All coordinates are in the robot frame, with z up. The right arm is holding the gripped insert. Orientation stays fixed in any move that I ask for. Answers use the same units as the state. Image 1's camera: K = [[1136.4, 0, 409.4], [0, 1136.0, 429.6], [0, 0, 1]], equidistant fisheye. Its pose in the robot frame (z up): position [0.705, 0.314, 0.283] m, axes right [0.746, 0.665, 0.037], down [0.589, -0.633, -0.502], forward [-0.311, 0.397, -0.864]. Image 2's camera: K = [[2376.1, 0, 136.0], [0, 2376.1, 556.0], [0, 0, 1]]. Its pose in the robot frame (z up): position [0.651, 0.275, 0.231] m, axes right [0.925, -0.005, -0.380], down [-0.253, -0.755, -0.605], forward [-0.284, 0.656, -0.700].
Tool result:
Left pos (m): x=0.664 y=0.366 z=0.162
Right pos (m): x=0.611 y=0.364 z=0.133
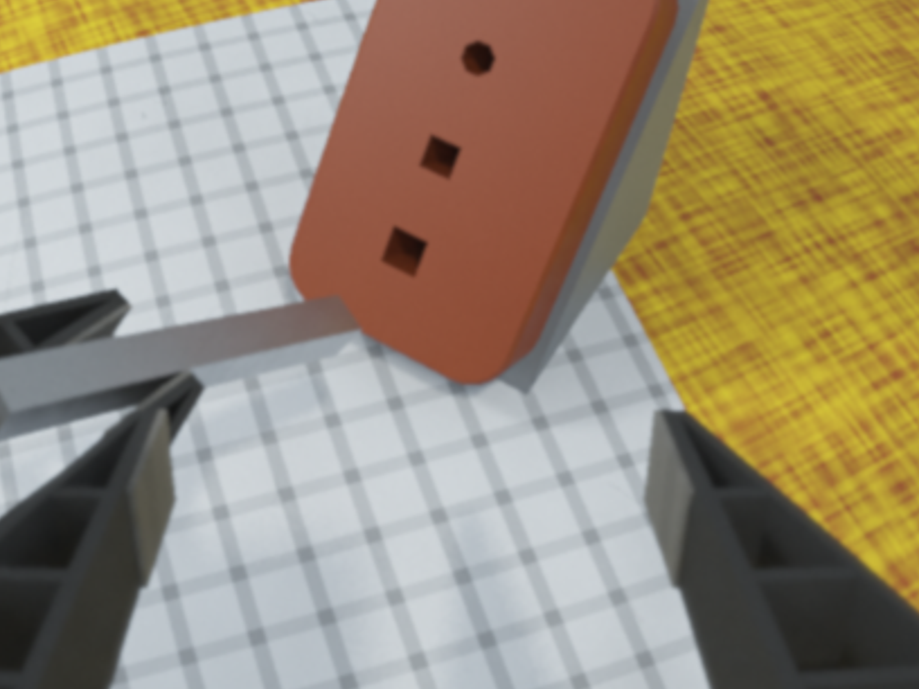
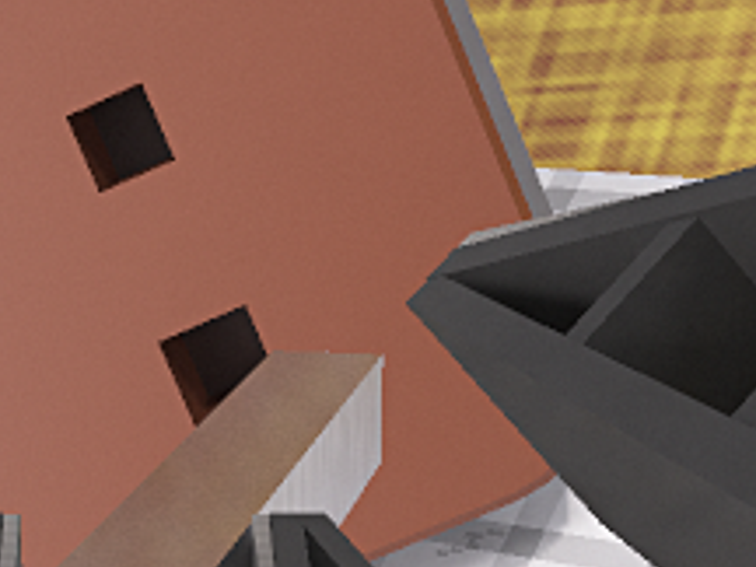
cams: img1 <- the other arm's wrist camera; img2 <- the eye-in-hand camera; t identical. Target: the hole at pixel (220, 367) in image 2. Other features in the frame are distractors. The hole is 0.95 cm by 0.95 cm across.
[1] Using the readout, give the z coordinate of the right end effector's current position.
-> 0.133 m
